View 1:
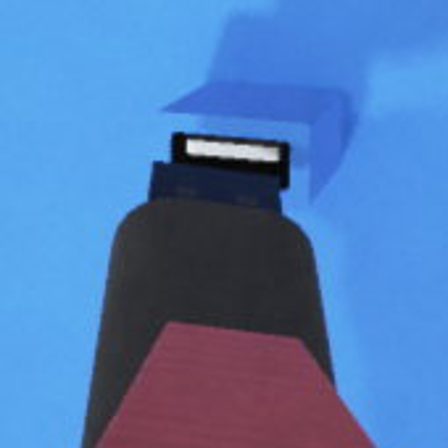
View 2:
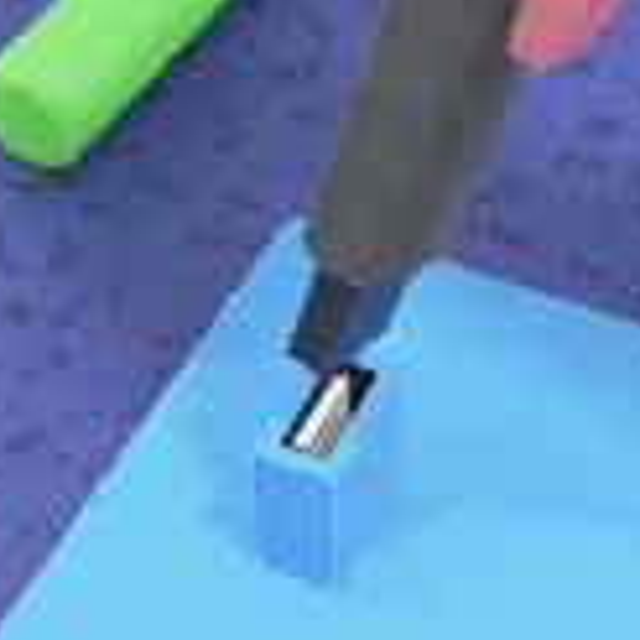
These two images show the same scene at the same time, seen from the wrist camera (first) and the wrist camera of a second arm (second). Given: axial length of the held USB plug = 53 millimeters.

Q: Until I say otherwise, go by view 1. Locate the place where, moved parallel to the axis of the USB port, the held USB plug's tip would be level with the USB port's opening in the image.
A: (237, 167)

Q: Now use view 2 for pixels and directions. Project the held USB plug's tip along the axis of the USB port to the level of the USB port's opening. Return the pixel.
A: (338, 404)

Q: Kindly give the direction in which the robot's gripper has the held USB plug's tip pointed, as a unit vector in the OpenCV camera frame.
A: [-0.31, 0.71, 0.63]

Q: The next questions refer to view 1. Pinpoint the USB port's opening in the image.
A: (229, 161)

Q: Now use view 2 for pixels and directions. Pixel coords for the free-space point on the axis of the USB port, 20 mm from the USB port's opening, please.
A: (325, 263)

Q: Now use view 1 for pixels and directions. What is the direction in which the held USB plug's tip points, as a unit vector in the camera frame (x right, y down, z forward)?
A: [0.00, -0.29, 0.96]

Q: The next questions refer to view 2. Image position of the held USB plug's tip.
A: (336, 343)

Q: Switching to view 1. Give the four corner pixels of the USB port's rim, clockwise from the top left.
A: (170, 131), (290, 141), (289, 191), (169, 180)

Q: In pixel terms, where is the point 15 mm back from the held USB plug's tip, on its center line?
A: (213, 273)

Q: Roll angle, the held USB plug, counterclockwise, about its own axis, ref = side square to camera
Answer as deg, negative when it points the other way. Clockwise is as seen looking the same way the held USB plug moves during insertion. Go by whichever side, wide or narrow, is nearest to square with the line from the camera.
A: -9

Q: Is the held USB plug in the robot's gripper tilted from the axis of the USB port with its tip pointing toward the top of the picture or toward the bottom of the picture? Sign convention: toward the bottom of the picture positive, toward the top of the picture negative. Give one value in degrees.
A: -12

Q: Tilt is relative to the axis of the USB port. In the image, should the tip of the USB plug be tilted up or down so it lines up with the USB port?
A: down

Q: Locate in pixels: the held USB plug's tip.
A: (212, 188)

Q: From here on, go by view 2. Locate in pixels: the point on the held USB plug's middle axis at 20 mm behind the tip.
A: (403, 171)

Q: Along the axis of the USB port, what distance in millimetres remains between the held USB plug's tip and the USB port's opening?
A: 9 mm

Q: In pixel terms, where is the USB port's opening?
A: (329, 408)

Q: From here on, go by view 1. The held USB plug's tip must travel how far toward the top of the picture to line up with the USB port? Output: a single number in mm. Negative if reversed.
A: 1

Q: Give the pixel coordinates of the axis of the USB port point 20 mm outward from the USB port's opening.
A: (167, 214)

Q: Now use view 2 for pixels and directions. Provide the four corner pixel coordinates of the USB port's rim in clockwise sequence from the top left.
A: (334, 357), (380, 372), (325, 462), (277, 445)

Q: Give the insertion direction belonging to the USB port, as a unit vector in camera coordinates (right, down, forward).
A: [0.00, 0.62, 0.78]

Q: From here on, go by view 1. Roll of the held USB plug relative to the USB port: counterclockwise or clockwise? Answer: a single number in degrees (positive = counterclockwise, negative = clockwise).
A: -9

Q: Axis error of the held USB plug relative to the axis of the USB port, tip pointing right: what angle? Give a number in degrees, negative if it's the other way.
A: -16

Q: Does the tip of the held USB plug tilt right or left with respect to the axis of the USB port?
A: left
